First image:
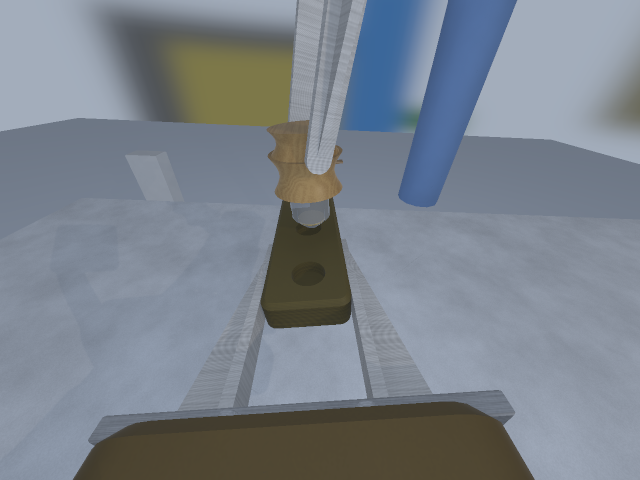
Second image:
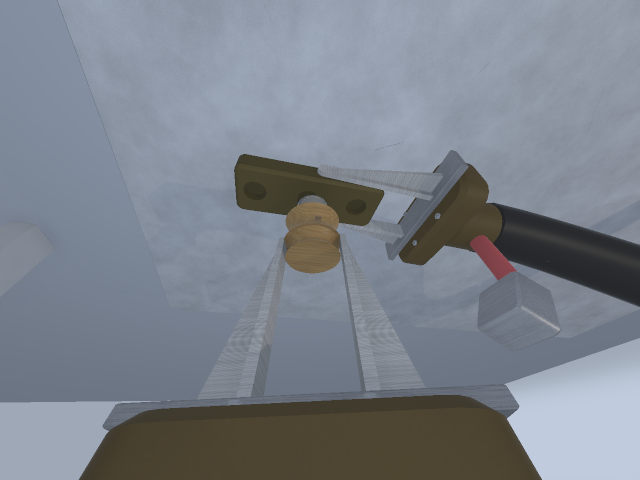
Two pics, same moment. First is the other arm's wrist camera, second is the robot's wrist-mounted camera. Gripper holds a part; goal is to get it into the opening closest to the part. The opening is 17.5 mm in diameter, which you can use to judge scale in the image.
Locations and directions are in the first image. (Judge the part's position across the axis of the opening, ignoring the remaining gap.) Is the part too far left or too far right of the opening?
right
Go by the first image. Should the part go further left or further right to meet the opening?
left
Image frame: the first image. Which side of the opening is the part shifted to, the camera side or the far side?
The camera side, 3 mm.
